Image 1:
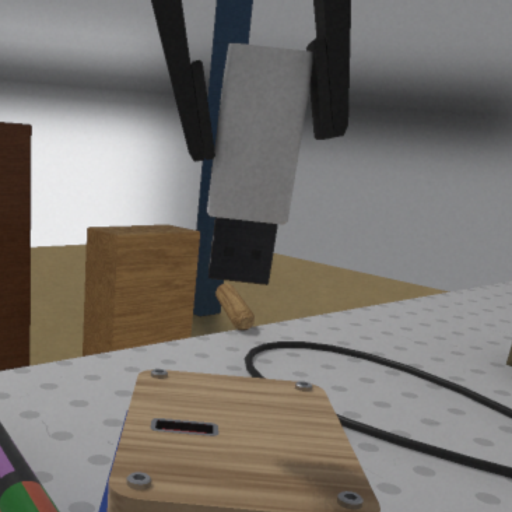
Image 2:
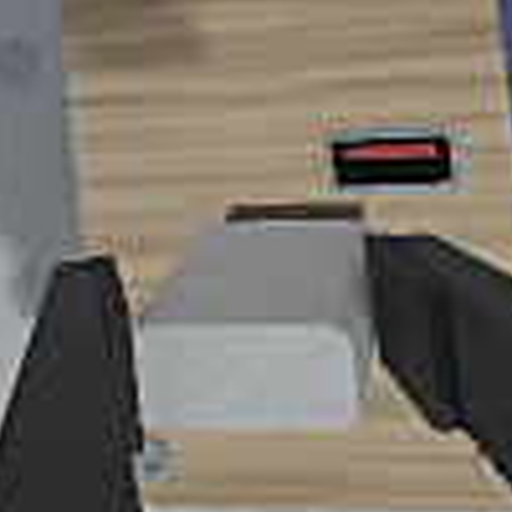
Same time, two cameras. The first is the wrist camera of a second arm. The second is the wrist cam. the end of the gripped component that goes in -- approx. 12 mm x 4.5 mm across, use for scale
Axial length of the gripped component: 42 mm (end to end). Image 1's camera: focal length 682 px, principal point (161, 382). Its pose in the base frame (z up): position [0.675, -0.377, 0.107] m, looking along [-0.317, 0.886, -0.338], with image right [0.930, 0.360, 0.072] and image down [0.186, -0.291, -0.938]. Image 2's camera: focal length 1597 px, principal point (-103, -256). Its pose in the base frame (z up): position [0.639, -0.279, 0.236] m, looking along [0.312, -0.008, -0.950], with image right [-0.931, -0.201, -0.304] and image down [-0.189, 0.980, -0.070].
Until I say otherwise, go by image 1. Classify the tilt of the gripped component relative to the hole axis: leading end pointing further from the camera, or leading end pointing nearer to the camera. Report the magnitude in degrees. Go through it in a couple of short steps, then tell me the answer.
If it were straight, the gripped component would be seen about 79° from end-on
It's seen about 81° from end-on
Its tail end leans 81 - 79 = 2° further from the camera, so its leading end points nearer to the camera
So: Nearer, 2°

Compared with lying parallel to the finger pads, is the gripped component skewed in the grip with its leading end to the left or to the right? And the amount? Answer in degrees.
Left, 16°
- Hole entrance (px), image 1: (184, 427)
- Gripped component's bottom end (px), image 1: (237, 280)
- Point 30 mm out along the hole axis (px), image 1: (197, 291)
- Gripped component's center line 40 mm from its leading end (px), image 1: (268, 62)
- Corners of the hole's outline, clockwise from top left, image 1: (156, 419), (213, 425), (213, 434), (155, 429)
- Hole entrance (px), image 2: (391, 161)
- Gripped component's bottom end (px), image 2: (299, 227)
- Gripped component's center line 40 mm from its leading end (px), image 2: (244, 367)
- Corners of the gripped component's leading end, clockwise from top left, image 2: (231, 204), (362, 200), (369, 250), (236, 253)
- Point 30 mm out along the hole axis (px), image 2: (388, 218)
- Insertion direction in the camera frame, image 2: [0.30, 0.07, 0.95]
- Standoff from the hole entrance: 32.9 mm
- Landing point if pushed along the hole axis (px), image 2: (318, 163)
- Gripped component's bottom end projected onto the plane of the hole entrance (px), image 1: (221, 430)
